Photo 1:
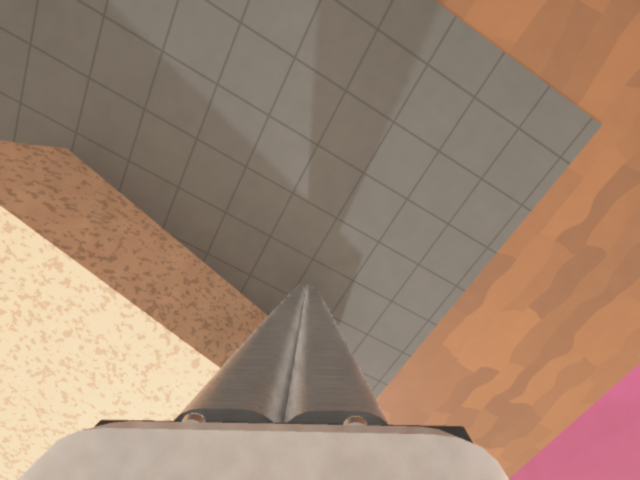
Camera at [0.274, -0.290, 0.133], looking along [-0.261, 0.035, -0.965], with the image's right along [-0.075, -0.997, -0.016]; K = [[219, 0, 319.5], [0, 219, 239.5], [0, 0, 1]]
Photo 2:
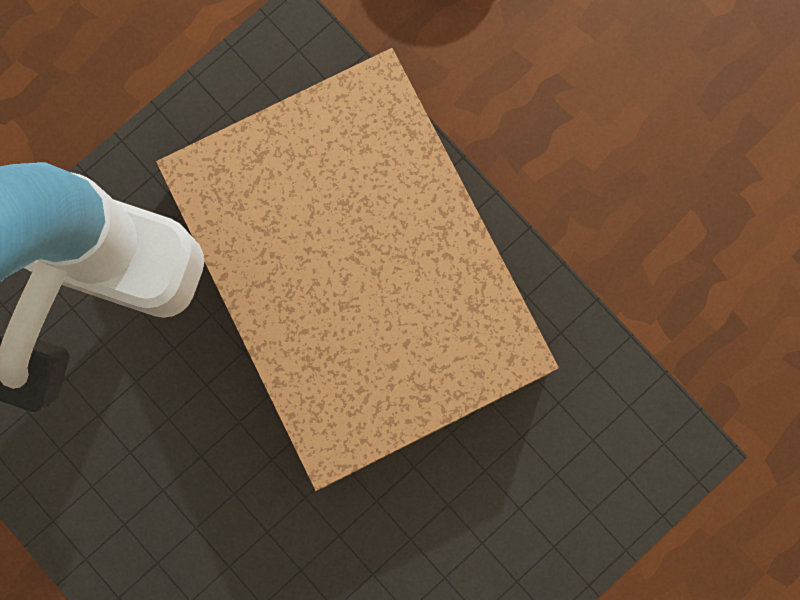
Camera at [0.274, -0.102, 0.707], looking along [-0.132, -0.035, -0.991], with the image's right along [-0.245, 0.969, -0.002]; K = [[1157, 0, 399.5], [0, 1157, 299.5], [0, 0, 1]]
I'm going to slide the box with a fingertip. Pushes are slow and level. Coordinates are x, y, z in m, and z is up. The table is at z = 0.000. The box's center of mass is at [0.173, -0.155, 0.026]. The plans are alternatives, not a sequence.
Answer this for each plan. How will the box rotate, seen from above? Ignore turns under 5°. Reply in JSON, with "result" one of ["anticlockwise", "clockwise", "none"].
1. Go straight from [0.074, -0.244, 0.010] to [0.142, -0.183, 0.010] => {"result": "none"}
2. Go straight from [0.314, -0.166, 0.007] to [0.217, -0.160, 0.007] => {"result": "anticlockwise"}
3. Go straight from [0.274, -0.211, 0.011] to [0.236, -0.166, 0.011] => {"result": "anticlockwise"}
